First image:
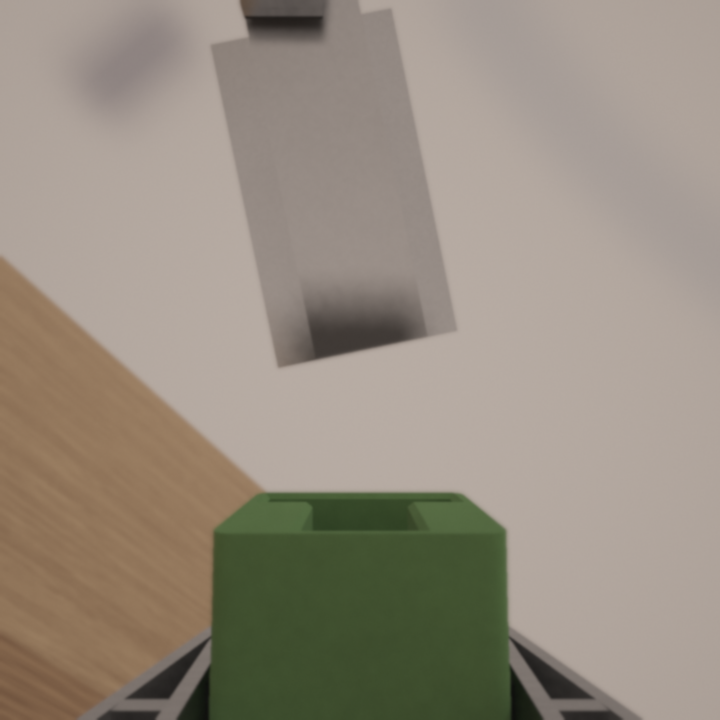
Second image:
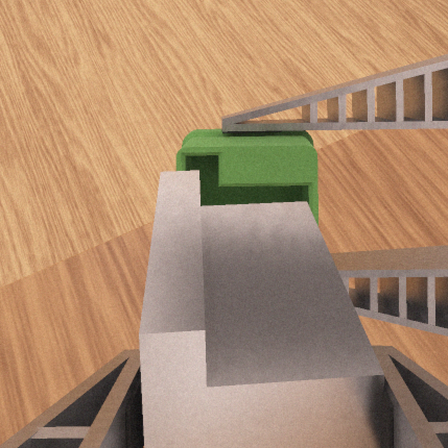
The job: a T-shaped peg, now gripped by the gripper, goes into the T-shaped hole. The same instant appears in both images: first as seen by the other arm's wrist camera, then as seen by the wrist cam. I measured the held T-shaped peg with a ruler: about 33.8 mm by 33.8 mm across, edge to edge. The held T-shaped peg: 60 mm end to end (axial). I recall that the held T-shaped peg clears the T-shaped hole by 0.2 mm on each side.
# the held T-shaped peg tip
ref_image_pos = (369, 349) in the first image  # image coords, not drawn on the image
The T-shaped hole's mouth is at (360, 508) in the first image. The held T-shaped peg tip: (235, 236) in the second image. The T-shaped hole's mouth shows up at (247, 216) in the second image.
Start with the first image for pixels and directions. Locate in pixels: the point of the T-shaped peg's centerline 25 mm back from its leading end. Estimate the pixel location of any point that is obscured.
(339, 204)
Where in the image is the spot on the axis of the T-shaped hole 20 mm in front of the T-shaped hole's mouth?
(360, 385)
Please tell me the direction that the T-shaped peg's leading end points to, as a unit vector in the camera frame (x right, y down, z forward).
[0.20, 0.98, 0.01]
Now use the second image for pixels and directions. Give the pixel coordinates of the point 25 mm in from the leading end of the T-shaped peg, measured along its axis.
(244, 295)
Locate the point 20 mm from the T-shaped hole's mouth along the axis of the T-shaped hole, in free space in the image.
(246, 236)
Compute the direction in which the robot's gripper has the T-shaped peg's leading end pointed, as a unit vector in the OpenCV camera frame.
[-0.09, -0.20, 0.97]
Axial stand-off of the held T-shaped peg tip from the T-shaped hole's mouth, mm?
26 mm
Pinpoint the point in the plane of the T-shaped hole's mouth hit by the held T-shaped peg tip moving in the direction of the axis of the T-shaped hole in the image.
(238, 211)
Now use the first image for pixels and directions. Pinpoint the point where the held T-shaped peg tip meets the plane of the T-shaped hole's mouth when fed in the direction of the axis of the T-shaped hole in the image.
(369, 505)
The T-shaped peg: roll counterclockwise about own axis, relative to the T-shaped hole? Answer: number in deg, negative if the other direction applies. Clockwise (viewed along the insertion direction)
0
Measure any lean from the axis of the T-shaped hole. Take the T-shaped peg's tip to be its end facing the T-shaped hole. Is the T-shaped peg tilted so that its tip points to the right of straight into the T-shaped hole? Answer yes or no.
yes
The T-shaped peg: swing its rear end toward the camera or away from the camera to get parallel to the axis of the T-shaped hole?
away
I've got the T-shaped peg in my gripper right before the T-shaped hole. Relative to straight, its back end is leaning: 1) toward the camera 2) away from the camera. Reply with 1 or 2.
1
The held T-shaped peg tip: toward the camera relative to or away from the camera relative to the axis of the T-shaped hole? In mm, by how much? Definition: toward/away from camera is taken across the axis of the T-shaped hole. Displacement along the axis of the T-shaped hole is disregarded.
3 mm away
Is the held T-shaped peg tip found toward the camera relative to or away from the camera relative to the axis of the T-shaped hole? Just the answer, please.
away
